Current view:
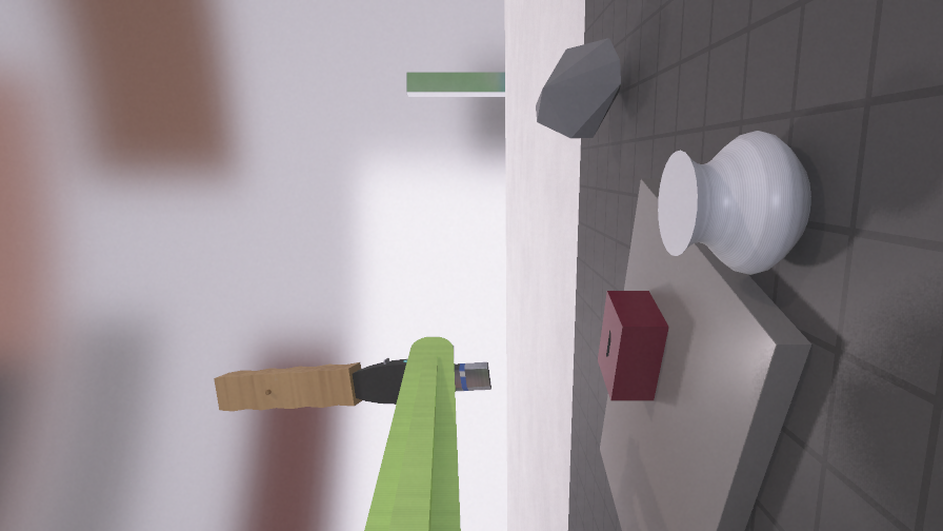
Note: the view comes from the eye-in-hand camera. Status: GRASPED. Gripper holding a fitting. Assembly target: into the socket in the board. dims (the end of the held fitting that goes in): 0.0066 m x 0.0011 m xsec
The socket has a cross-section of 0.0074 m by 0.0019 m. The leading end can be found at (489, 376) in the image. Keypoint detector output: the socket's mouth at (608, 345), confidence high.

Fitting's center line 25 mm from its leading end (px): (391, 381)
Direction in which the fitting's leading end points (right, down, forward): [0.95, -0.11, -0.30]
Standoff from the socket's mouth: 26.9 mm
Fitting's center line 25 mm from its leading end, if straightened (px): (381, 376)
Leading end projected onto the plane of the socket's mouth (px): (605, 376)
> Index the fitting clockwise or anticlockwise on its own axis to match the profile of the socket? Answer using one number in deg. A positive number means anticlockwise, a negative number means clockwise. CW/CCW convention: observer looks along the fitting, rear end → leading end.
-24
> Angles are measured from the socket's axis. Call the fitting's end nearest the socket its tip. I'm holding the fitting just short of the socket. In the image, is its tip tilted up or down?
Up
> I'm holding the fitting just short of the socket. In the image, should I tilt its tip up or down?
Down
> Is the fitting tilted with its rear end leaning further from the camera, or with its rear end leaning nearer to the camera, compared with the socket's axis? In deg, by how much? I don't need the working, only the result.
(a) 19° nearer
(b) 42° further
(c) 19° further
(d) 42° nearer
c
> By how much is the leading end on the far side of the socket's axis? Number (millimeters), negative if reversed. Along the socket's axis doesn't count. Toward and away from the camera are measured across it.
4.1
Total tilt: 19°
